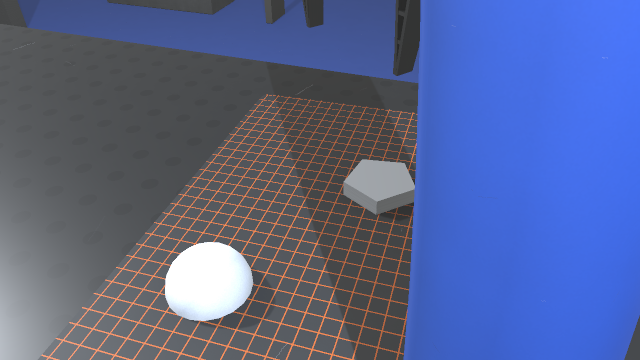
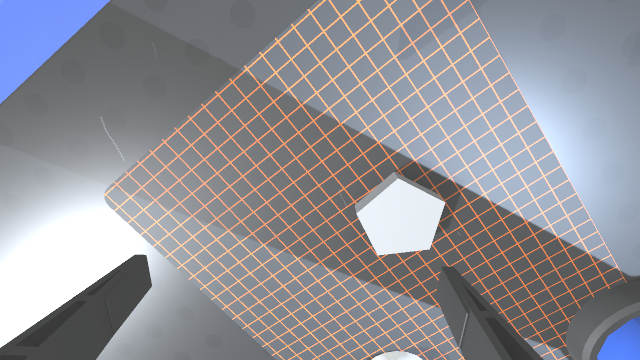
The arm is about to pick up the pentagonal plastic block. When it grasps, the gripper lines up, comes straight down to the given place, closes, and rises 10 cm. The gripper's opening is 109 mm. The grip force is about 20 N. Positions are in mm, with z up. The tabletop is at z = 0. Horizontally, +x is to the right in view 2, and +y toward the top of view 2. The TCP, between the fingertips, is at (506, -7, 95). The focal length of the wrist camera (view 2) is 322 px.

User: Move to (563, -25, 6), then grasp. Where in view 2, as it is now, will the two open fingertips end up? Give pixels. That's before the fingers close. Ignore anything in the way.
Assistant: (311, 211) and (478, 217)

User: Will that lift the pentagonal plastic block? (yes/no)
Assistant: yes
